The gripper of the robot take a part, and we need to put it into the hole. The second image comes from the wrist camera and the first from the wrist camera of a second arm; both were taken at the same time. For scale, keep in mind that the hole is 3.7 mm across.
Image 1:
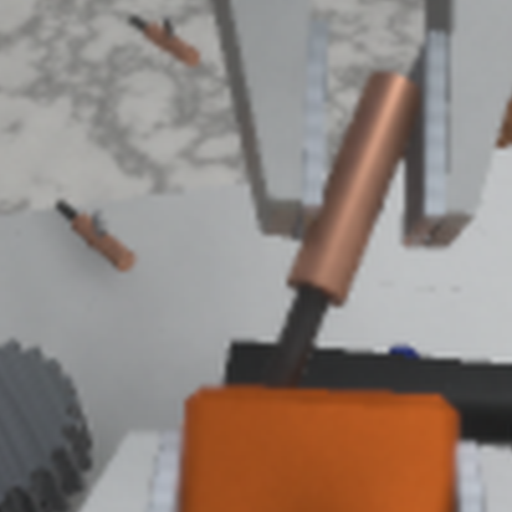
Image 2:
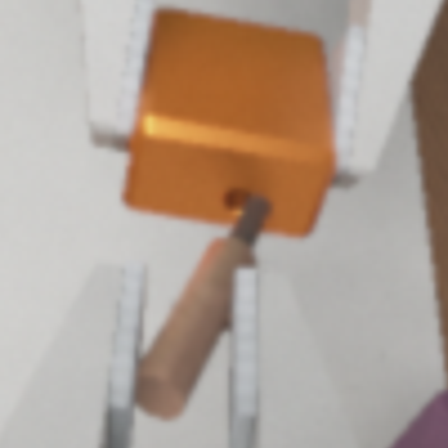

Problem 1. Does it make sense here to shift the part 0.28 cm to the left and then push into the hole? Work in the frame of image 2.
No. Tilt the part's back end 18.7° to the right, pivoting on its leading end. Then make that move, and slide it straight in.
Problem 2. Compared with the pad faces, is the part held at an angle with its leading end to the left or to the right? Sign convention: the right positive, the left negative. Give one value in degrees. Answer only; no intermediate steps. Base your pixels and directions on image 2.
18.8
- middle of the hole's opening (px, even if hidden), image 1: [304, 401]
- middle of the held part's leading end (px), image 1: [276, 390]
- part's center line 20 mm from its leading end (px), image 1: [348, 208]
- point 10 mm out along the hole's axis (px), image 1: [308, 302]
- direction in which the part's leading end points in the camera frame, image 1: [-0.36, 0.92, -0.13]
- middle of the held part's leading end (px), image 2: [260, 206]
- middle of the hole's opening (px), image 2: [237, 200]
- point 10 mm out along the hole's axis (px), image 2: [237, 253]
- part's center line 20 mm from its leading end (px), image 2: [203, 310]
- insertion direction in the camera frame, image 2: [0.06, -0.67, 0.74]
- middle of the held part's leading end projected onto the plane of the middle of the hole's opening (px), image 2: [259, 201]
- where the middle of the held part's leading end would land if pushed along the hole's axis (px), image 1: [276, 399]
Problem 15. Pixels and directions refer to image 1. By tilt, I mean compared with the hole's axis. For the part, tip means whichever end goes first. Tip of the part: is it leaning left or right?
Left.
